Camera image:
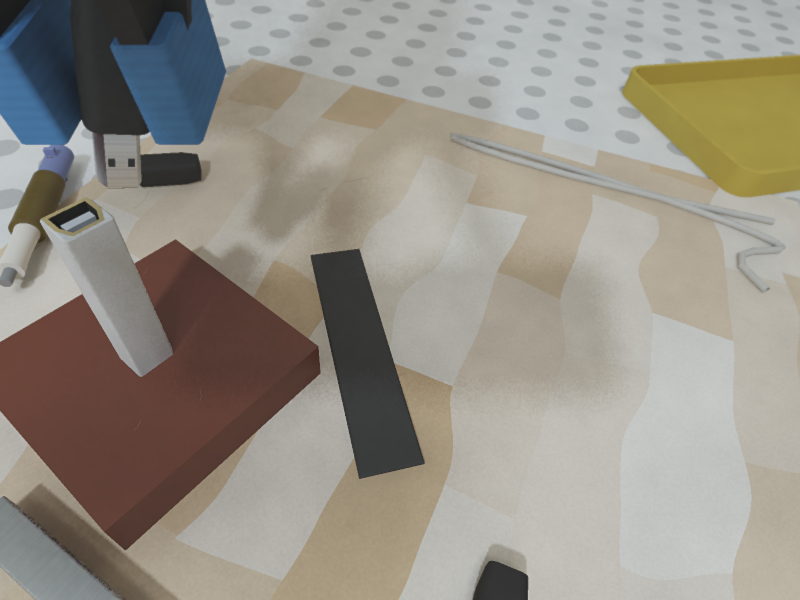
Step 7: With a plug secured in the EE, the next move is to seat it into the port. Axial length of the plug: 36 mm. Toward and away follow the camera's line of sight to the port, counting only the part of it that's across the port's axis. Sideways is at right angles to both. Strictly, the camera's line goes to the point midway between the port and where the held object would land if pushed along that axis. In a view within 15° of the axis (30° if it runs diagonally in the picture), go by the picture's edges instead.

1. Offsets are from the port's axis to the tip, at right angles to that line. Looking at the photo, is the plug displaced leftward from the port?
No
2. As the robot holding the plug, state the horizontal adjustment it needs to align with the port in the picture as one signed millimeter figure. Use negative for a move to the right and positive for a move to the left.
+10.5 mm
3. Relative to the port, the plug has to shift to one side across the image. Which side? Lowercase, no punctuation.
left
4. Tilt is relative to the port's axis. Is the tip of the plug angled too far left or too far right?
Too far left
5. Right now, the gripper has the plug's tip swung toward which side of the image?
Left
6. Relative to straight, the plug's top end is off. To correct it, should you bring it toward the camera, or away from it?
toward
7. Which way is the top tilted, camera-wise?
Away from the camera.
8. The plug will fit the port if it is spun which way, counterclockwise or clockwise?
counterclockwise
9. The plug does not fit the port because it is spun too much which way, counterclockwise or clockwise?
clockwise
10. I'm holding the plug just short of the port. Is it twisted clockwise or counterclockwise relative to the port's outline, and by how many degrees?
Clockwise, 22 degrees.
